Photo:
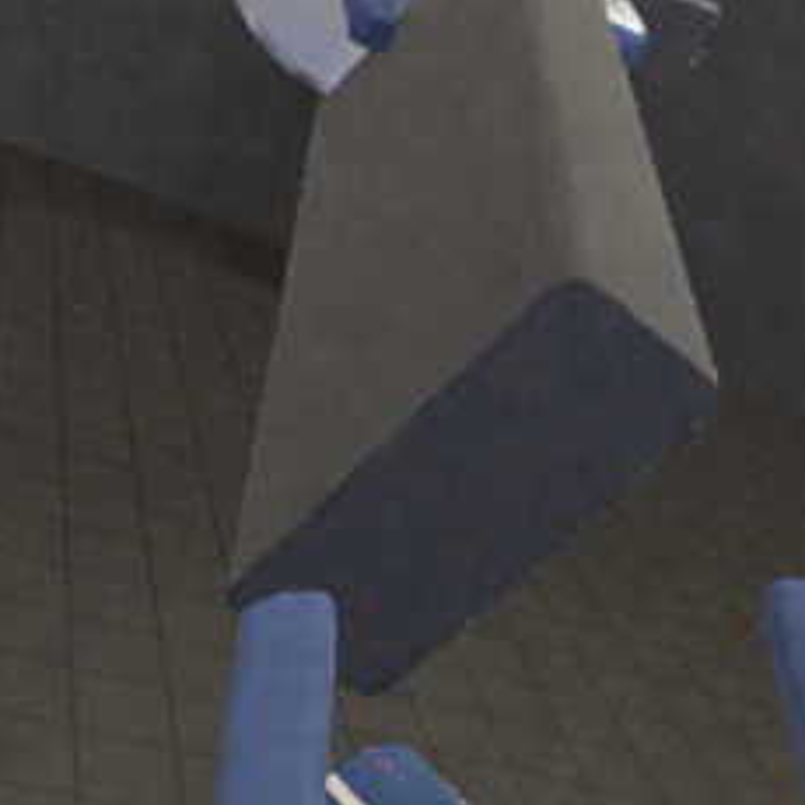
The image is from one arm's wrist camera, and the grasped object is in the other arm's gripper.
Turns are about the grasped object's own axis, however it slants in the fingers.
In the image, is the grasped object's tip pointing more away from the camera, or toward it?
Toward
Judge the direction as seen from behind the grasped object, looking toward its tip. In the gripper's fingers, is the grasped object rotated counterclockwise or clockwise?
Counterclockwise
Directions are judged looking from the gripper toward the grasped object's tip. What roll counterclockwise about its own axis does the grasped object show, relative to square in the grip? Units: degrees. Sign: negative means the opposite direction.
18
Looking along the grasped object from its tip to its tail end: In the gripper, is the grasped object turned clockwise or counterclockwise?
Clockwise
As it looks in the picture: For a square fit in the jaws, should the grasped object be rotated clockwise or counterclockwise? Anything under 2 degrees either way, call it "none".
Counterclockwise
